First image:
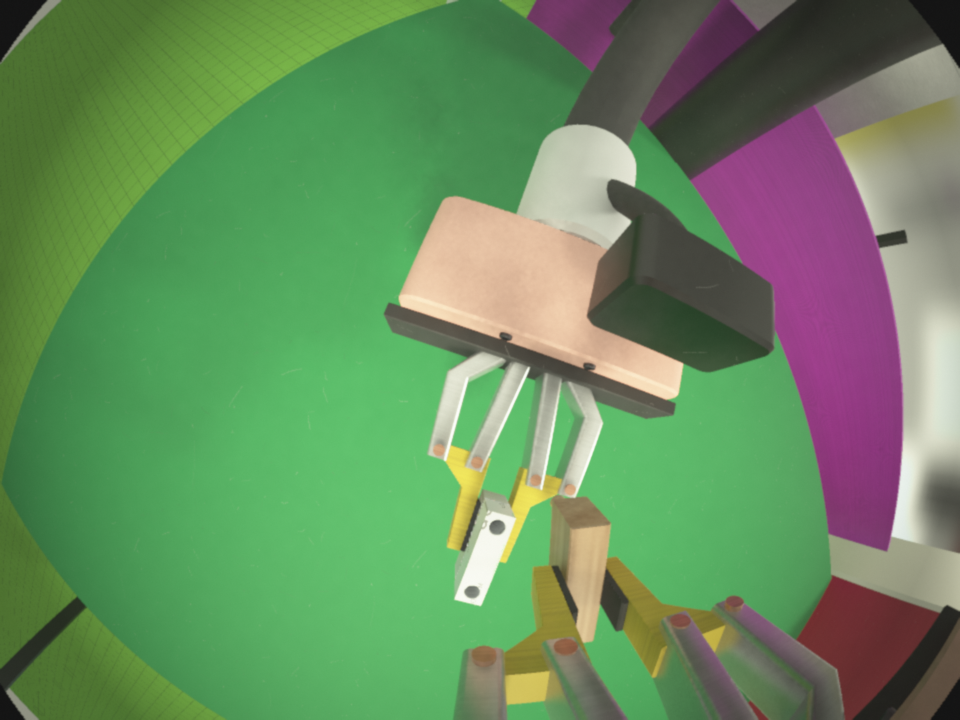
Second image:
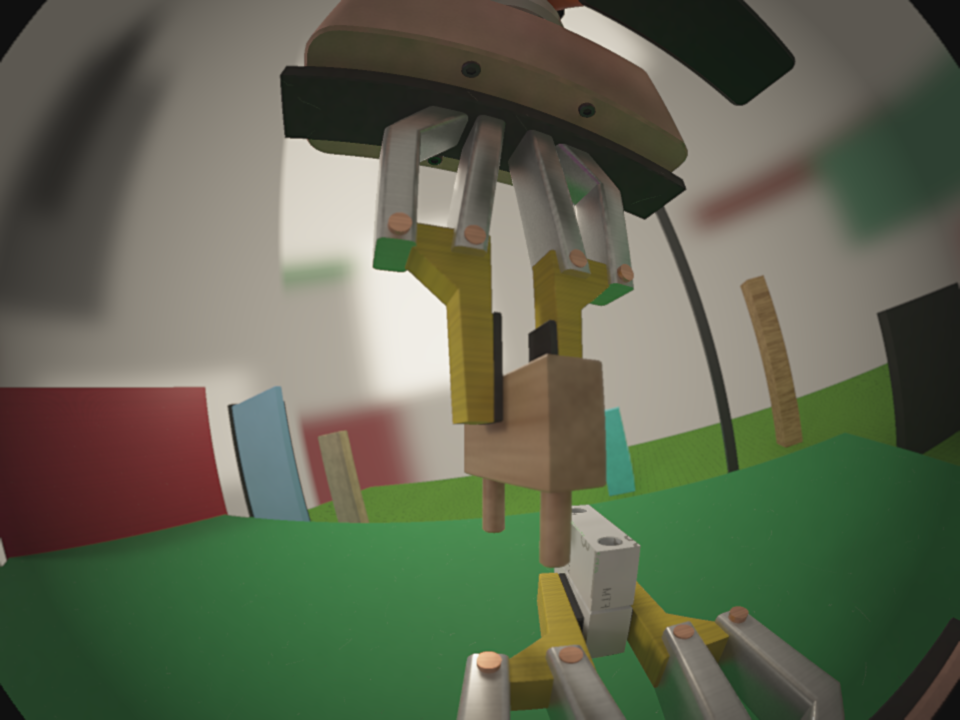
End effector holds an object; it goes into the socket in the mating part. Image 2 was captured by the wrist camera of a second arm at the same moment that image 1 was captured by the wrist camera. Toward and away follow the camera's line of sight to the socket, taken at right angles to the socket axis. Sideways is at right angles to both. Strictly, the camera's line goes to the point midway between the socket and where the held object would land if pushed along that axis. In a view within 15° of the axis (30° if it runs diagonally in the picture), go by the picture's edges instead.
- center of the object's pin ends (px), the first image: [555, 537]
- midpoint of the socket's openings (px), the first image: [484, 561]
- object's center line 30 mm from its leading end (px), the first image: [579, 584]
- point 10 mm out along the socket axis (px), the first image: [486, 574]
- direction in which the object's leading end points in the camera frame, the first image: [-0.03, -0.02, 1.00]
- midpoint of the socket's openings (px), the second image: [591, 523]
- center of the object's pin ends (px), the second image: [519, 545]
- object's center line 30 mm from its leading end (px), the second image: [519, 399]
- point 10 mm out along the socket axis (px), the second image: [593, 486]
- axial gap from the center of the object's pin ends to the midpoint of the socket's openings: 1.5 mm
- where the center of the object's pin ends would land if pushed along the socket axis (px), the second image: [519, 552]
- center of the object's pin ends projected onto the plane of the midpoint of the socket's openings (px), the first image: [554, 535]

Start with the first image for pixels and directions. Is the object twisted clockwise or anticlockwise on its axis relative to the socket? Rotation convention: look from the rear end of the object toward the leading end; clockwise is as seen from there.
anticlockwise

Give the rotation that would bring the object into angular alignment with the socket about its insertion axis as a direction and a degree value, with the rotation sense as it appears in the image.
clockwise 20 deg

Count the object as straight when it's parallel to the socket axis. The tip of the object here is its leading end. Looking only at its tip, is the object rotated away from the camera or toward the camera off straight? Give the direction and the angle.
Toward the camera, 4°

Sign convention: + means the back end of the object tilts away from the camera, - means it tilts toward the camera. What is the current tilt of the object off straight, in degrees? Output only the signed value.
+4
